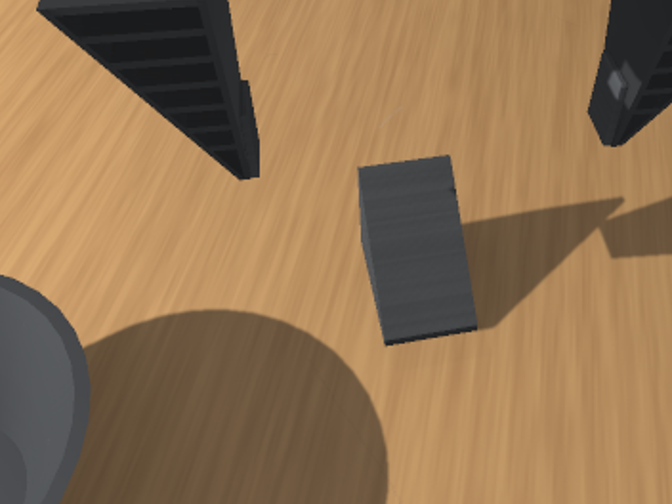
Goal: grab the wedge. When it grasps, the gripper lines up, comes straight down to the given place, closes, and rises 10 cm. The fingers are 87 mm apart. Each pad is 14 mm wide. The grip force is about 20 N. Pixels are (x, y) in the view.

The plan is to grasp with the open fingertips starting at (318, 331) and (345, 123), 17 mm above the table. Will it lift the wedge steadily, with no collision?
No
